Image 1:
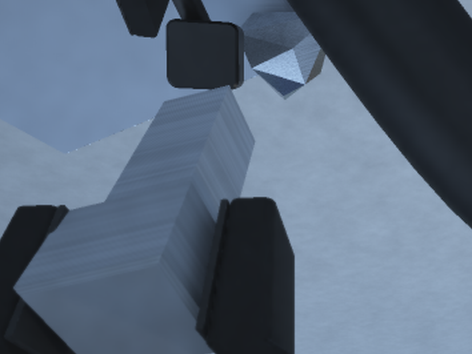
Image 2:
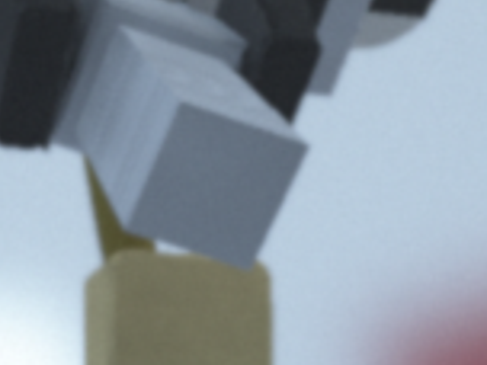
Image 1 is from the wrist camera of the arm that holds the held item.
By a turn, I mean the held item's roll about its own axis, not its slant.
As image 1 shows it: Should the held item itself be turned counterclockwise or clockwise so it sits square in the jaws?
Clockwise
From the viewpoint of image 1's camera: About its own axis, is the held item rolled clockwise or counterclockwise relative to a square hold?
Counterclockwise
